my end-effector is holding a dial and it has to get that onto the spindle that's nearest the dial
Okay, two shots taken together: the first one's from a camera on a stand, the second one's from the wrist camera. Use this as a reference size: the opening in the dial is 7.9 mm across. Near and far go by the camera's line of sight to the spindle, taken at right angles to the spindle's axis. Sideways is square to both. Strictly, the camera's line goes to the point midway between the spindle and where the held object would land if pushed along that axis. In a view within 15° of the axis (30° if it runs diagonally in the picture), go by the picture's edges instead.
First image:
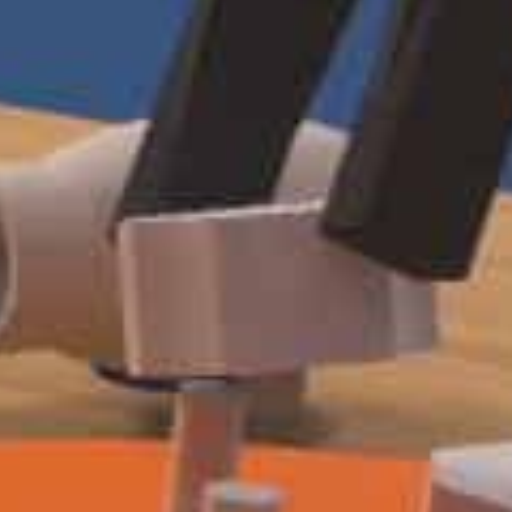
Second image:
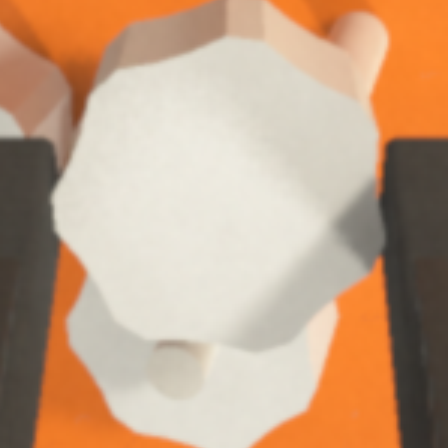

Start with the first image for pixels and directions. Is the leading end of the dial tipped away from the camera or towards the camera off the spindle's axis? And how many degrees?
9° towards

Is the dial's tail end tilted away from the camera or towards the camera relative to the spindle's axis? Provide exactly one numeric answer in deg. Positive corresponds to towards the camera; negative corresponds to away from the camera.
-9

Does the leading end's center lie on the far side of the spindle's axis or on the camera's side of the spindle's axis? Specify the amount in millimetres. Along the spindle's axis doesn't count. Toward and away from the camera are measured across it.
8.2 mm to the camera's side

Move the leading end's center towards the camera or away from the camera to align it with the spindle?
away

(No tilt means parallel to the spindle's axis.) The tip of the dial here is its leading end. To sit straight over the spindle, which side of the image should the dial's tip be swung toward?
Left
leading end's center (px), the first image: (282, 360)
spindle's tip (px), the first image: (213, 388)
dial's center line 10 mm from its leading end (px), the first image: (275, 269)
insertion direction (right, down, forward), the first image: [-0.13, 0.99, 0.10]
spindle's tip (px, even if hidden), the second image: (327, 114)
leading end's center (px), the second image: (224, 138)
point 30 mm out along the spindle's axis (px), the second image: (270, 248)
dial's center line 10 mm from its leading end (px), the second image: (223, 174)
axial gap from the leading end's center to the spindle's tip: 5.9 mm
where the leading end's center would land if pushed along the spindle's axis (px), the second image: (237, 116)
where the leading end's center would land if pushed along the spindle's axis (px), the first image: (275, 413)

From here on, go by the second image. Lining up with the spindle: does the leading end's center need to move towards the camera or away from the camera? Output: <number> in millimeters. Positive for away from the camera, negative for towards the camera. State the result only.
-5.7

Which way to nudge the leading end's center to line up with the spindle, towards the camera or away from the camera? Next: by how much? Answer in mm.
5.7 mm towards

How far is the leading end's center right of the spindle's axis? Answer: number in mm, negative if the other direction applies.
-9.3

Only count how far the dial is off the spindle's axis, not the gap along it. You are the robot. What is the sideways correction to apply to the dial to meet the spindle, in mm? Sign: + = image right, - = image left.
+9.3 mm
